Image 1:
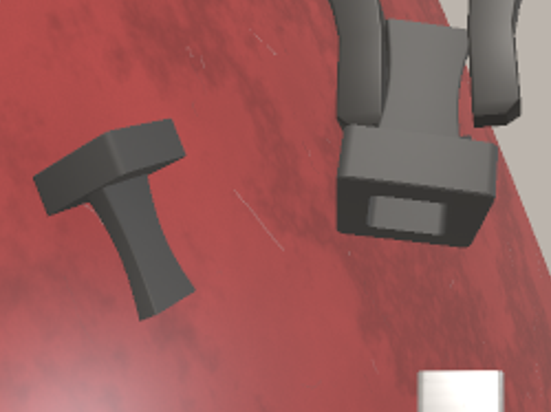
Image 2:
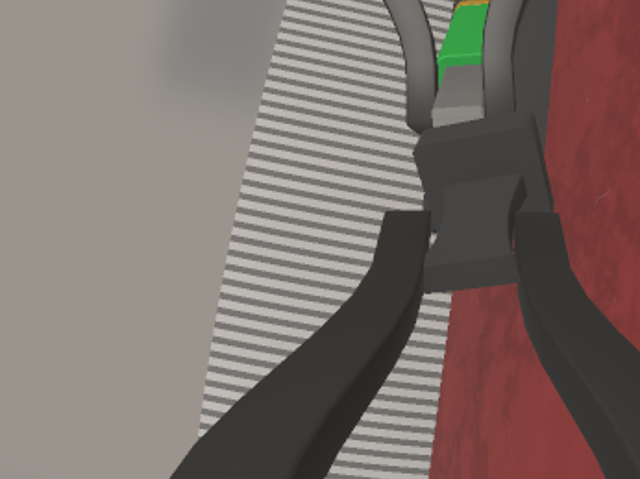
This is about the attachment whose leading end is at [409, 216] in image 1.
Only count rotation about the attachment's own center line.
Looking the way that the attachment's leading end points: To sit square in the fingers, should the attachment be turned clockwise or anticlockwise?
clockwise
